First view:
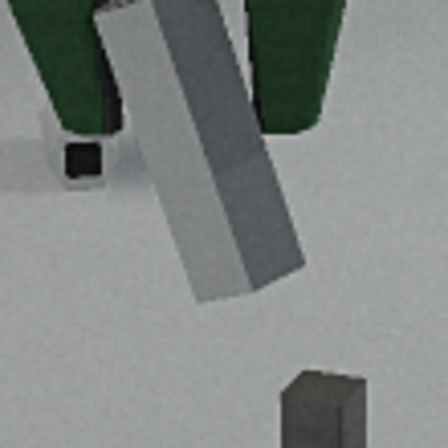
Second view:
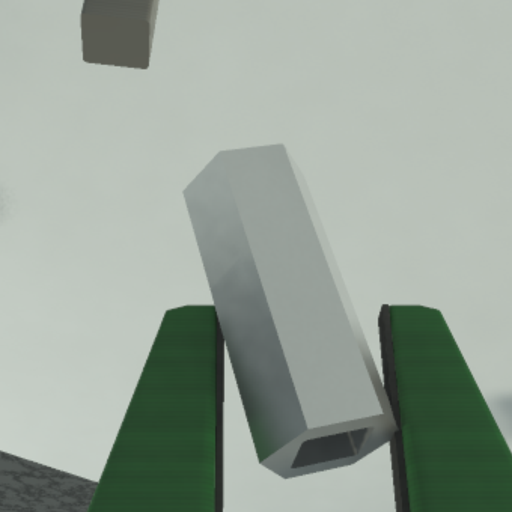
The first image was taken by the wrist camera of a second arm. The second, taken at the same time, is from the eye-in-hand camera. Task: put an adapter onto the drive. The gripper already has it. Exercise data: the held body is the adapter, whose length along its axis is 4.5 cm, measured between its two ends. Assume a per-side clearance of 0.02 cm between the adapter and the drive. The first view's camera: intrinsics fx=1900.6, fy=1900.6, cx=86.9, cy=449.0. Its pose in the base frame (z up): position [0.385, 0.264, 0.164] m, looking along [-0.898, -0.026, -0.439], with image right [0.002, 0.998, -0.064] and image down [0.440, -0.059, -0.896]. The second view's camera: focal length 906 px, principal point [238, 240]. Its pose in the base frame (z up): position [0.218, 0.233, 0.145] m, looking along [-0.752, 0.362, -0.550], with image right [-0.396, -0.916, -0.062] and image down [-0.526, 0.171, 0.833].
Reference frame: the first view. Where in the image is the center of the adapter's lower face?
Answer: [250, 277]

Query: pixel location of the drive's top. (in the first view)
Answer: [323, 386]

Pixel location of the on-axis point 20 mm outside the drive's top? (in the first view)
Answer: [321, 251]

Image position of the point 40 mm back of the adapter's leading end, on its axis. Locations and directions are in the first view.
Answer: [162, 25]

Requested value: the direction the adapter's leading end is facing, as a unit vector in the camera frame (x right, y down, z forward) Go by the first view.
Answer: [0.35, 0.89, 0.30]

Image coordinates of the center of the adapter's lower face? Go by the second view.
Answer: [243, 181]

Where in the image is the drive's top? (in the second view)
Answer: [115, 42]

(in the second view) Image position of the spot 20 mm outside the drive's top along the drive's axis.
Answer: [94, 153]

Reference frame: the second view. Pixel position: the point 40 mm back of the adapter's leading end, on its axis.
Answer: [320, 412]

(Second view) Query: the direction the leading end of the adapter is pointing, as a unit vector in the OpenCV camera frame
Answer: [-0.25, -0.81, 0.53]

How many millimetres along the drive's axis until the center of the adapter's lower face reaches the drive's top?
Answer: 5.7 mm

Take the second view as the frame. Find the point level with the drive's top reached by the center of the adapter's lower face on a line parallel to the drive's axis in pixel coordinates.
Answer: [245, 153]

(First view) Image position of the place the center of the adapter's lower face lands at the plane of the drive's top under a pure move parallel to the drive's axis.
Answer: [251, 312]

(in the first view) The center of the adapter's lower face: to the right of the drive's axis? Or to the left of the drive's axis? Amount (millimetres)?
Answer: Left, 10.2 mm

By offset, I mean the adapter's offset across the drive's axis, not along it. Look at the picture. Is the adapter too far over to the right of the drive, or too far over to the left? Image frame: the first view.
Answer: left

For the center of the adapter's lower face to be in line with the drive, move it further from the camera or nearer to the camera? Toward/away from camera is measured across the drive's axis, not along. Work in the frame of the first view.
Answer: Nearer

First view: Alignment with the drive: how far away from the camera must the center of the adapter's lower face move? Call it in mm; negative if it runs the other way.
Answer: -28.0

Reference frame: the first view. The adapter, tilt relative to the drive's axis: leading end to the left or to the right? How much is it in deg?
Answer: Right, 17°

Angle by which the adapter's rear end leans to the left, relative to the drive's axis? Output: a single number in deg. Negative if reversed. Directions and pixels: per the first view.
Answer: 17

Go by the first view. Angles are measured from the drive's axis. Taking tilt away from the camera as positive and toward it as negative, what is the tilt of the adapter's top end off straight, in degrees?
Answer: +6°

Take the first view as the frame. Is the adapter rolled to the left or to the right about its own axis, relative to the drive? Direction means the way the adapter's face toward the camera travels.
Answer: Left

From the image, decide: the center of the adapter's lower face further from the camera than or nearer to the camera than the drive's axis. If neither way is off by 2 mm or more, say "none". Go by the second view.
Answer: Further

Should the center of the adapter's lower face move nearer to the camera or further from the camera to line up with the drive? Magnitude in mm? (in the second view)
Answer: Nearer, 20.7 mm

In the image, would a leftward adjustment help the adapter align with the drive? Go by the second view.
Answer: Yes
